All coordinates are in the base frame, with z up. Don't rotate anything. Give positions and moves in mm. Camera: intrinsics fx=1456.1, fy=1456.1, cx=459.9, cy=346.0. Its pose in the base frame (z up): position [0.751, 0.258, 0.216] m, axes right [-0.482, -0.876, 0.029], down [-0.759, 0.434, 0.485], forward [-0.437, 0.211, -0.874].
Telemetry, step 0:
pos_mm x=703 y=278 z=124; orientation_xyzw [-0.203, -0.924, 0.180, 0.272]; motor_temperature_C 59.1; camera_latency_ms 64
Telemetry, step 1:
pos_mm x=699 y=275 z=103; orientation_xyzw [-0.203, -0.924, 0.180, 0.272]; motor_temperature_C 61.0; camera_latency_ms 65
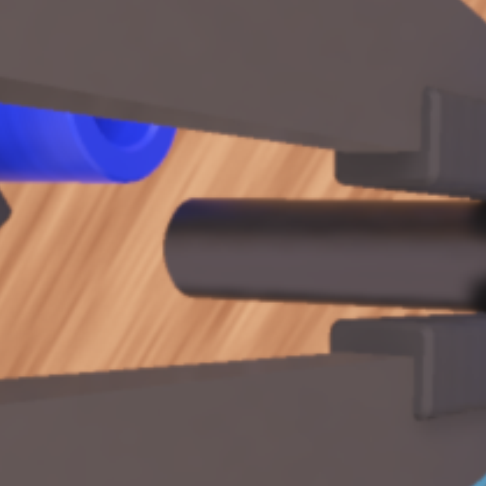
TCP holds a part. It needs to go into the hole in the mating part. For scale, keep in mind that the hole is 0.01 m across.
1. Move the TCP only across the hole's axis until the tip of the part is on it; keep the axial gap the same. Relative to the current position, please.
x=11 y=-7 z=-7
